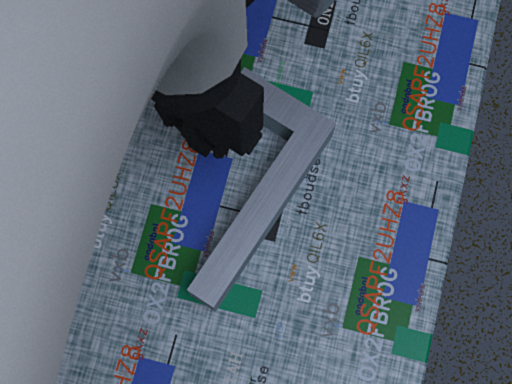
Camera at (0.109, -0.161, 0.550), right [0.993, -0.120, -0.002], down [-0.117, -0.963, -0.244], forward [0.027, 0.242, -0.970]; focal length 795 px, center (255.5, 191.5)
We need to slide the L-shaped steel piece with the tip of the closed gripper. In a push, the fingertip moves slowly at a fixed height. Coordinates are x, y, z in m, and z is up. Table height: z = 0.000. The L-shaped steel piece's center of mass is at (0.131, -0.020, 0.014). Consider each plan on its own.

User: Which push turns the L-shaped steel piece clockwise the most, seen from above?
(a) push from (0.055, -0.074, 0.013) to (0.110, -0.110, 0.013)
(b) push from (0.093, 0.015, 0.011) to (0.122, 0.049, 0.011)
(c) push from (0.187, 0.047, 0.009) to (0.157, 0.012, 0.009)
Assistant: (b)

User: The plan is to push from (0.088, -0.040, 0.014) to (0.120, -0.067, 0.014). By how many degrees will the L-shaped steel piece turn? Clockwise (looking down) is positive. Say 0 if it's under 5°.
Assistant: -20

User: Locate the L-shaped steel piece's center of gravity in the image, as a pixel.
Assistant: (264, 181)

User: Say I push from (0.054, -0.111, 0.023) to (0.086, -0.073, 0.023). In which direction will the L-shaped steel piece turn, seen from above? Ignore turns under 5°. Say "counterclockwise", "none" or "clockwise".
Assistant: none

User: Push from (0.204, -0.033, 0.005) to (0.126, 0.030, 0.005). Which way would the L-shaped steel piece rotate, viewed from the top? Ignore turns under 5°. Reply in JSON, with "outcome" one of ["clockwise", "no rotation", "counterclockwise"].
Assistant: {"outcome": "counterclockwise"}

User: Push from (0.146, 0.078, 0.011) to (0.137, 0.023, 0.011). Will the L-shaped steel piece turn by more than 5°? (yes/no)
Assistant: no

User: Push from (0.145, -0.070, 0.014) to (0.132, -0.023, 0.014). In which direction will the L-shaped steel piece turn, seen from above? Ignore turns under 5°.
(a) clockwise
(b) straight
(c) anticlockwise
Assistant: b

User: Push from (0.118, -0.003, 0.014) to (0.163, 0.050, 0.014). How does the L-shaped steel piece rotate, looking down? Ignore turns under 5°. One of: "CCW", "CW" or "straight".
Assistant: CW

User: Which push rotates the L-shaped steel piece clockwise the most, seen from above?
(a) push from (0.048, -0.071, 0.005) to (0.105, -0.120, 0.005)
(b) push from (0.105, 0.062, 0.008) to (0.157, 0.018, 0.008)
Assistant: (b)
